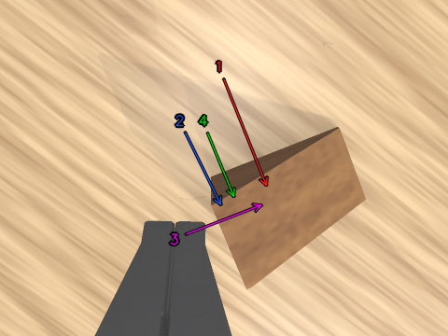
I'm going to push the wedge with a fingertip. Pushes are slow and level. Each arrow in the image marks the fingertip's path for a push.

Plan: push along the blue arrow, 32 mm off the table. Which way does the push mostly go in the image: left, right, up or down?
down

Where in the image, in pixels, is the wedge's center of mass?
[273, 203]

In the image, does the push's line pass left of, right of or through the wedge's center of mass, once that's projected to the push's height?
Left of it

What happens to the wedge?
It slides, and turns counterclockwise by about 20° (seen from above).
